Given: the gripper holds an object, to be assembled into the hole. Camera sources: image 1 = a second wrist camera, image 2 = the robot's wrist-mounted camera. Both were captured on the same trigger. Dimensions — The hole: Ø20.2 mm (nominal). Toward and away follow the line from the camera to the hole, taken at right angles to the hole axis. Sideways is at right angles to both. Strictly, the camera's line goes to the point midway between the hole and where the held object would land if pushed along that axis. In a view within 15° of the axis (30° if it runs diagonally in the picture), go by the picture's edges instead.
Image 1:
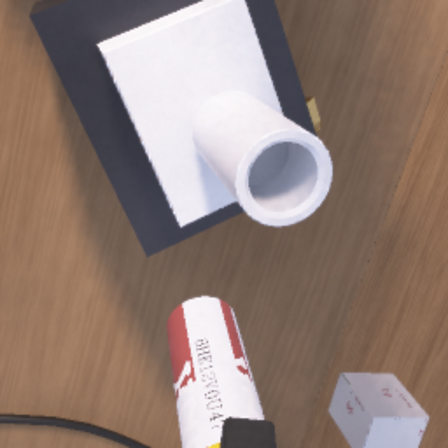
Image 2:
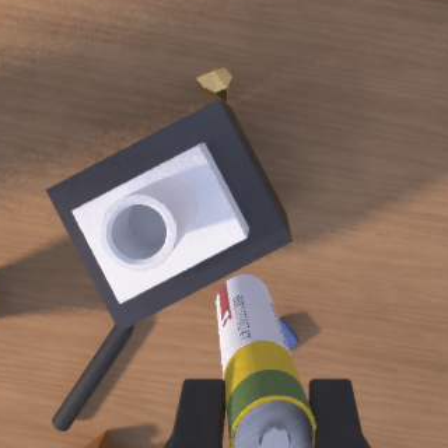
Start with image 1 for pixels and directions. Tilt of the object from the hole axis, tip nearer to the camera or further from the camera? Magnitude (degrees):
4° nearer
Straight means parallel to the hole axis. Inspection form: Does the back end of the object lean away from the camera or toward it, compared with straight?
The back end leans 4° away from the camera.
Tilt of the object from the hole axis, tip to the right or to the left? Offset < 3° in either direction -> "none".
Right
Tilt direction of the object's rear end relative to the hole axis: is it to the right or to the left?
Left
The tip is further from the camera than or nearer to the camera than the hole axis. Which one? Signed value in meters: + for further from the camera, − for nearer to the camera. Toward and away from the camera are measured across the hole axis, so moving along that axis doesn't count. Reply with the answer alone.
0.0170
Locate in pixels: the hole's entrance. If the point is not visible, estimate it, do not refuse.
(285, 179)
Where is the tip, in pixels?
(201, 323)
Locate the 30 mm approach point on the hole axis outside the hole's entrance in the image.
(334, 223)
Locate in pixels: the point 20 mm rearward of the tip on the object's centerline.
(213, 381)
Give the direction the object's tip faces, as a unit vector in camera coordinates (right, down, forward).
[-0.20, -0.44, 0.88]
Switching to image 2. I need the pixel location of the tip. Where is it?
(243, 300)
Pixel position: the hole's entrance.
(138, 233)
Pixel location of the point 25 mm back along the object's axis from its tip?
(251, 338)
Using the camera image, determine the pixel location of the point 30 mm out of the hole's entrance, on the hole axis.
(110, 256)
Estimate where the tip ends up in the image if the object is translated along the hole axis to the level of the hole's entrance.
(244, 292)
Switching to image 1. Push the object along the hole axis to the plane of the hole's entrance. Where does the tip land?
(194, 307)
